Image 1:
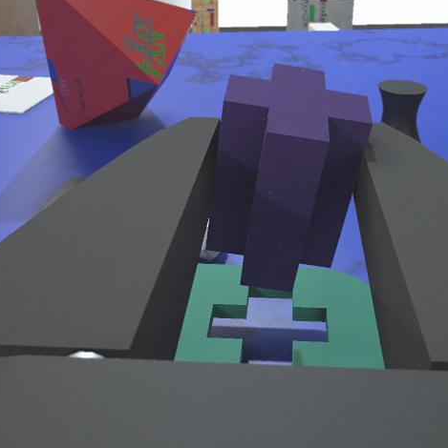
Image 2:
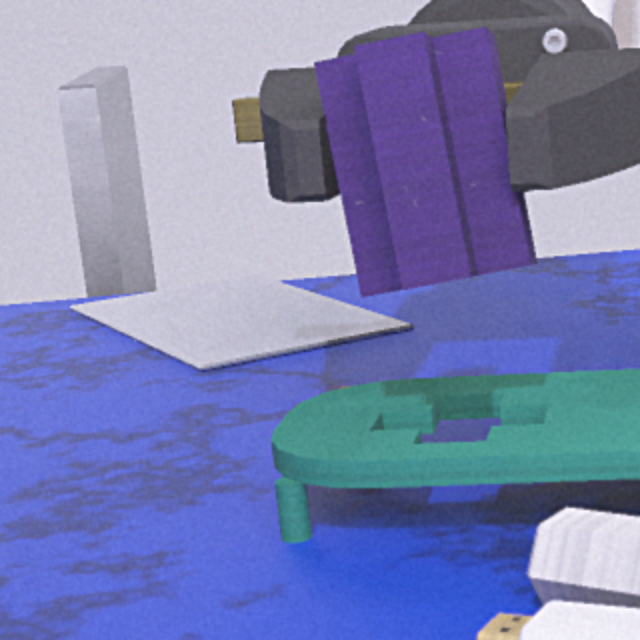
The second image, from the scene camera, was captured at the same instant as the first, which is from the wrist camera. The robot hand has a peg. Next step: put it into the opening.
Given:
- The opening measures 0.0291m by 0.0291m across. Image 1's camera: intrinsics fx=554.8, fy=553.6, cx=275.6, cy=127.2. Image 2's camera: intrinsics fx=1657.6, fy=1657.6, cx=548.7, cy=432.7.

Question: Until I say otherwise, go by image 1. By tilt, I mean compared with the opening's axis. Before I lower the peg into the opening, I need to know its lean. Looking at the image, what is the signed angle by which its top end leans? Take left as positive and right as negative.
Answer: -8°
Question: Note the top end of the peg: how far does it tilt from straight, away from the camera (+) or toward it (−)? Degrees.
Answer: -10°
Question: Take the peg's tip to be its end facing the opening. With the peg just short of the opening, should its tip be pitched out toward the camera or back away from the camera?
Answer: Out toward the camera
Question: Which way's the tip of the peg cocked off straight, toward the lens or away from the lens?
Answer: Away
